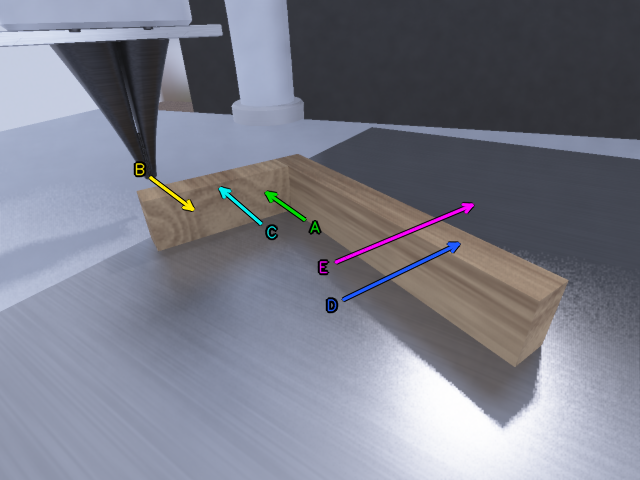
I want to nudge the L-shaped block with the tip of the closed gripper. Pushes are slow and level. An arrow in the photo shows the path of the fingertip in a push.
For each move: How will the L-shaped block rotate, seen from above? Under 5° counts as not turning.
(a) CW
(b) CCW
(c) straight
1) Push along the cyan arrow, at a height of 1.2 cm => a
